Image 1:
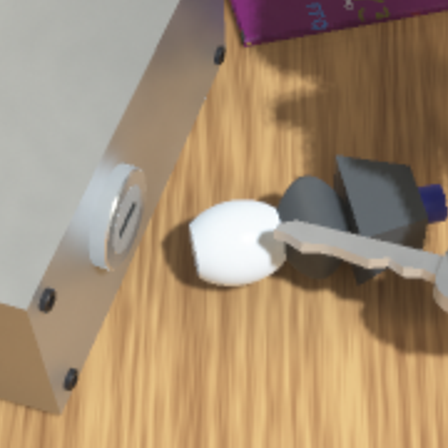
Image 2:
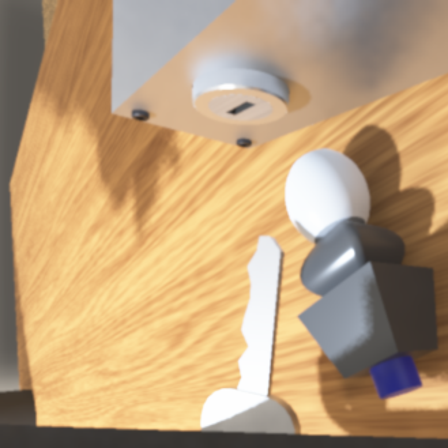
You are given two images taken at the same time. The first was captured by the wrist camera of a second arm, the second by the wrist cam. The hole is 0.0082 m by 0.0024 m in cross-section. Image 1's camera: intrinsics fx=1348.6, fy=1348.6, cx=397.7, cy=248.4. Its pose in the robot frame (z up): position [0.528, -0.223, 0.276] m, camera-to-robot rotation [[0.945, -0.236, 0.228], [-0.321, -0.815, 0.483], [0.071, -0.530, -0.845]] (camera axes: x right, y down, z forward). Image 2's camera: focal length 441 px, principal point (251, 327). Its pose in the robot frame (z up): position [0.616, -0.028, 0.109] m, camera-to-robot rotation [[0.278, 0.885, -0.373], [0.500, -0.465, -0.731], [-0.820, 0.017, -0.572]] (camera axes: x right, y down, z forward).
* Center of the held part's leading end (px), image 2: (267, 237)
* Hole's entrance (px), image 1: (127, 219)

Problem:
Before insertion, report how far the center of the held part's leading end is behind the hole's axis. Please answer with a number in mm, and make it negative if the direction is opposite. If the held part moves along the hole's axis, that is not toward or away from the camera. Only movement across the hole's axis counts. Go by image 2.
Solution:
-5.0
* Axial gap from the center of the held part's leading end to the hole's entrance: 27.3 mm
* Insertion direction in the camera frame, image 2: [0.05, -0.99, -0.10]
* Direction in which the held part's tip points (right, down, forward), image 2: [0.09, -0.99, -0.07]

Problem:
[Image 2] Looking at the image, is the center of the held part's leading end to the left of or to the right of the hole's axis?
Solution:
Right

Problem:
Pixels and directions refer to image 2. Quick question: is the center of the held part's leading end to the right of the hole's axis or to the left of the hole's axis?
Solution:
Right

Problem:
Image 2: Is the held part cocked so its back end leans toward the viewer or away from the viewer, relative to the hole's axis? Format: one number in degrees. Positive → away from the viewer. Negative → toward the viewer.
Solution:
-2
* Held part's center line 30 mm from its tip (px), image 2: (253, 378)

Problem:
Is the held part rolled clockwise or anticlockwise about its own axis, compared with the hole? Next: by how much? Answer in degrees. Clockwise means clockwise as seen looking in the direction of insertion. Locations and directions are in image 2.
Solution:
Clockwise, 25 degrees

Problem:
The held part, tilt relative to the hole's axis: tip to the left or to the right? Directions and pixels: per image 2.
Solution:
Right

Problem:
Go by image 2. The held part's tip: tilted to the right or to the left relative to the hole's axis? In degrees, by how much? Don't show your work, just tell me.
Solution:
Right, 2 degrees
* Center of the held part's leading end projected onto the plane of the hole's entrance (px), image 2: (274, 100)
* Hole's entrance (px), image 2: (240, 108)
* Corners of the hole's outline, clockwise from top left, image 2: (225, 112), (246, 101), (256, 104), (235, 115)
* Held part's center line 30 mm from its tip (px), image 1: (423, 267)
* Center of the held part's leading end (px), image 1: (275, 231)
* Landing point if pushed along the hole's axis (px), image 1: (143, 194)
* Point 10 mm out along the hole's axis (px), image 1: (176, 232)
